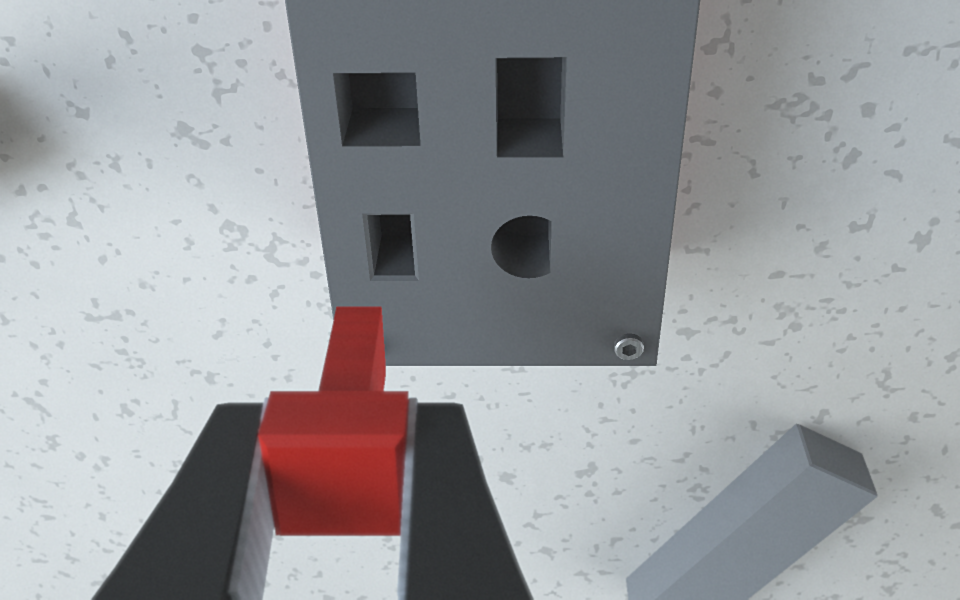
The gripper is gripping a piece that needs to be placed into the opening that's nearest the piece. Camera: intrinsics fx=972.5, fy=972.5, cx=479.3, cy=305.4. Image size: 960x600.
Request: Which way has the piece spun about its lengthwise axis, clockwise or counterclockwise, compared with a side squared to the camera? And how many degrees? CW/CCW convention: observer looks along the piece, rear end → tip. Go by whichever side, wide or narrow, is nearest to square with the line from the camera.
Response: 12° counterclockwise
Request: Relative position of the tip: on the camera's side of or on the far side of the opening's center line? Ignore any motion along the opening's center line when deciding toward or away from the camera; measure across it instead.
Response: Camera's side
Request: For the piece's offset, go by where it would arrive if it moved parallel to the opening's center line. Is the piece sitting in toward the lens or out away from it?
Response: in
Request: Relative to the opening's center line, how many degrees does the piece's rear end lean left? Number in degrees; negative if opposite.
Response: -1
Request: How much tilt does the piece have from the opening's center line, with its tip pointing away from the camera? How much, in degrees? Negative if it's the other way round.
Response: 4
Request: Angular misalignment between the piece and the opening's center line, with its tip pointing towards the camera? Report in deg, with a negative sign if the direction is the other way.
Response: -4
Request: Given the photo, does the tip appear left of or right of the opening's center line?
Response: Left
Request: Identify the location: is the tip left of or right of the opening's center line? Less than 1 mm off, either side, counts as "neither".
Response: Left
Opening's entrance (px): [391, 248]
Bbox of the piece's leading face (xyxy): [336, 306, 386, 373]
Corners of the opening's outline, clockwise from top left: [366, 217], [409, 216], [414, 277], [373, 277]
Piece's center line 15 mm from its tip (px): [350, 411]
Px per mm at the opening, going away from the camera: 4.8
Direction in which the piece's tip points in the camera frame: [0.00, -0.57, 0.82]
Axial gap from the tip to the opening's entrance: 31 mm
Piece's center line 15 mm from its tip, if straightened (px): [347, 417]
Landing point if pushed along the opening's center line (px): [384, 218]
